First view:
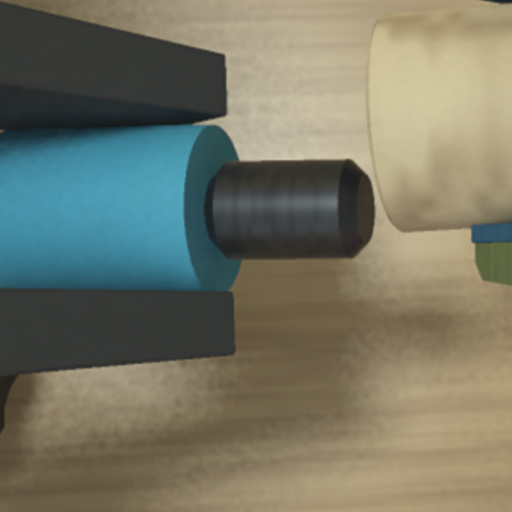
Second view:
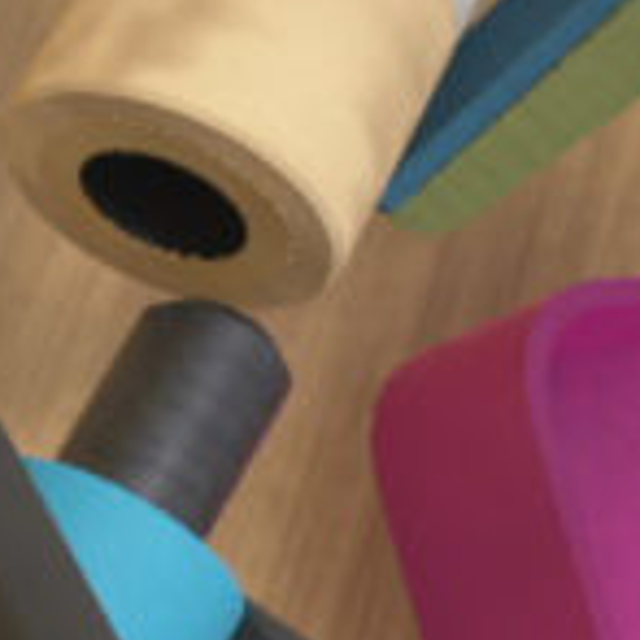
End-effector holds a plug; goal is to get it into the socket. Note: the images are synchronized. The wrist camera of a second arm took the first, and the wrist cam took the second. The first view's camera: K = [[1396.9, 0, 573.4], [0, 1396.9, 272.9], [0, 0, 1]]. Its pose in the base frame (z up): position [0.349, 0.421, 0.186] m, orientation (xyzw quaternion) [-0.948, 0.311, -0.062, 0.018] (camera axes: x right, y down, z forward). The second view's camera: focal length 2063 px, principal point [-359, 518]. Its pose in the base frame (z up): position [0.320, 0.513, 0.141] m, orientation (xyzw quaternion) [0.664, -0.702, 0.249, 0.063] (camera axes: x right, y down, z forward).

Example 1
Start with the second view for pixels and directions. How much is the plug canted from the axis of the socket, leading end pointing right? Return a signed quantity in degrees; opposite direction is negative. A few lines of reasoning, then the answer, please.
Leading end at [225, 334]
10 mm back along its center line: [139, 482]
If it were straight, that would be at [146, 487]
The difference has a component of 8.8 px left
At about 19.17 px/mm, that's 8.8 / 19.17 = 0.5 mm
Its back end leans asin(0.5 / 10) = 3° that way, so its leading end points right
So: 3

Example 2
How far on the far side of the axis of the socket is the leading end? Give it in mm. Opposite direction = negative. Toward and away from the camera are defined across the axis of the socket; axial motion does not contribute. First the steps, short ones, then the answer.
The second view: leading end at [225, 334], socket at [162, 205]
The first view: leading end at [366, 208], socket at [392, 124]
Let g be the gap along the axis, d the offset away from the second view's camera, and s the offset to the right in the second view
s ≈ 6.1 mm
In the second view it looks 4.7 mm out along the axis: 0.88 g + 0.47 d - 0.01 s = 4.7
In the first view it looks 3.0 mm out along the axis: 0.97 g - 0.19 d + 0.13 s = 3.0
Solving: g = 3.1 mm, d = 4.3 mm
So: 4.3
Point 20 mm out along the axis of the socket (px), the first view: [178, 139]
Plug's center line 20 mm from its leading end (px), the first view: [154, 211]
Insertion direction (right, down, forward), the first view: [0.99, -0.06, -0.11]
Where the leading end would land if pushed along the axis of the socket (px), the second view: [248, 287]
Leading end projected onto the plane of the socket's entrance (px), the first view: [400, 206]
